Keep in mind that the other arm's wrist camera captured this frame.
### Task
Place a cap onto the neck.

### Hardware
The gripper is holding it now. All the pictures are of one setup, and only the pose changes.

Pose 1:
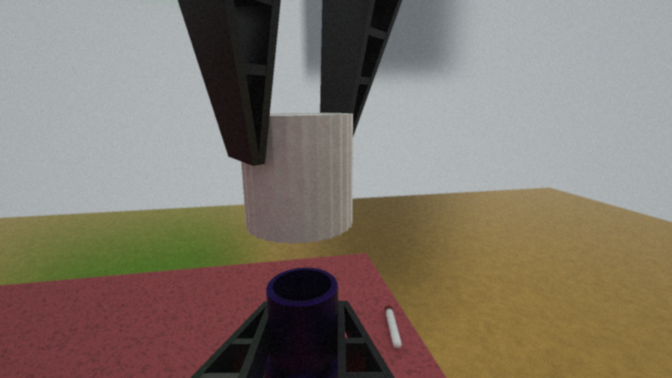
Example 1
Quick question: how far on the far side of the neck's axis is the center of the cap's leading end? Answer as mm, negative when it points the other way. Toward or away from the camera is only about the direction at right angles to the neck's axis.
0

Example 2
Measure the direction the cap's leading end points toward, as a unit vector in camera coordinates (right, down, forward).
[0.00, 0.97, 0.24]

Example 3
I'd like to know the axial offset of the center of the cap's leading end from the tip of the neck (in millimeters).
18

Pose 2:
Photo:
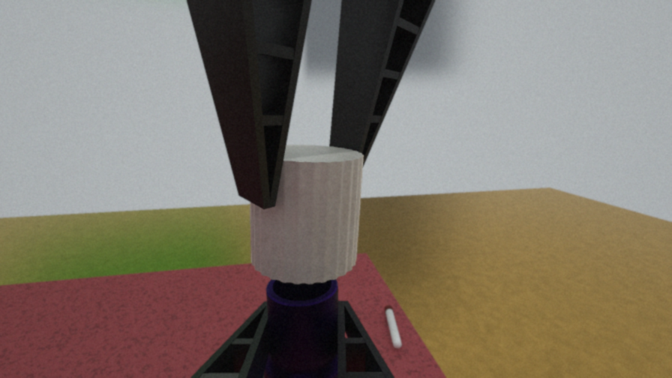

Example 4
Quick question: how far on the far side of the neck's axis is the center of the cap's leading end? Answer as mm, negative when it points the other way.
-2

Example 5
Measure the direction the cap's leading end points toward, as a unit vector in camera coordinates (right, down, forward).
[-0.05, 0.97, 0.25]

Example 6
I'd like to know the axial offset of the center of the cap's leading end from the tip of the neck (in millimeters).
9

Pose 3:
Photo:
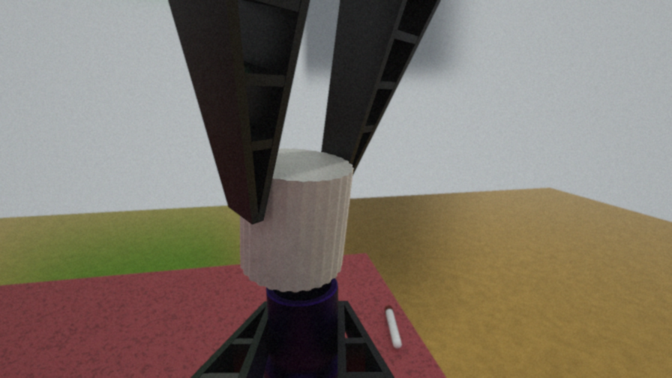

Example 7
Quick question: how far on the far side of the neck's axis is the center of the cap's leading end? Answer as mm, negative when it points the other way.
2

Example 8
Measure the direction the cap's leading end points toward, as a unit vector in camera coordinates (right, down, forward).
[-0.10, 0.93, 0.34]

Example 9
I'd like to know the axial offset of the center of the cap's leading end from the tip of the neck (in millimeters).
7

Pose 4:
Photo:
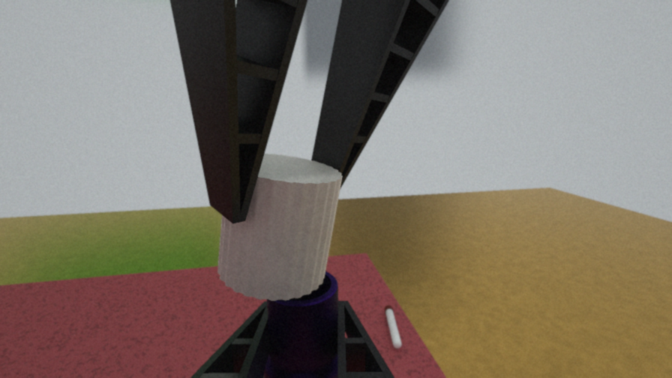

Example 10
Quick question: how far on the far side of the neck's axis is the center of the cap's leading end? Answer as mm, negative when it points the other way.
-1

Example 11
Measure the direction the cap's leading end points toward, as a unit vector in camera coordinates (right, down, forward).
[-0.17, 0.95, 0.26]

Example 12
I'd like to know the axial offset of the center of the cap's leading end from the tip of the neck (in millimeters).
6
